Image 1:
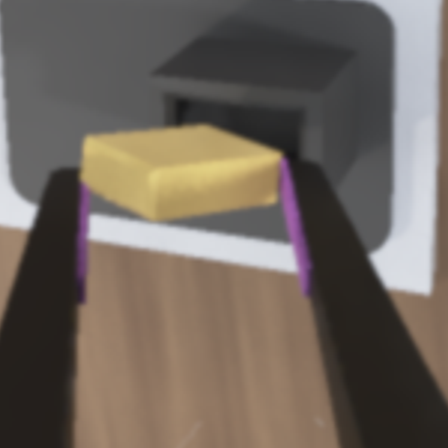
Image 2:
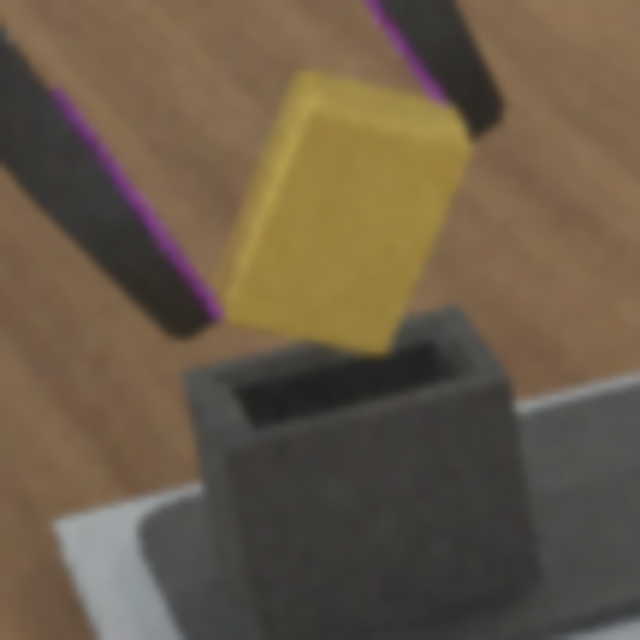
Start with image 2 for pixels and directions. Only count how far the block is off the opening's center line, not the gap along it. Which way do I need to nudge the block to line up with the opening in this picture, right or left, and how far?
Right, 4.0 mm
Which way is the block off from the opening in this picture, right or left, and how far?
Left, 4.0 mm
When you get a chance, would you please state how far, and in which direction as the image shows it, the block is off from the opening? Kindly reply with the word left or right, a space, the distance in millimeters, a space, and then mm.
left 4.0 mm
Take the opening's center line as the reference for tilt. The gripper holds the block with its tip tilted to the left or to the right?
The tip is tilted to the left.
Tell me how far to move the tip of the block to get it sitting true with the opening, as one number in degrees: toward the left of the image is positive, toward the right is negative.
-28°
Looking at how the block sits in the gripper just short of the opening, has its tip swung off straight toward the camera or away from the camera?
Its tip has swung 7° away from the camera.
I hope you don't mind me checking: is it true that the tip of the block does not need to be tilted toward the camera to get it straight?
No
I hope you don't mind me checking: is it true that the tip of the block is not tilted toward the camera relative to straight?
Yes
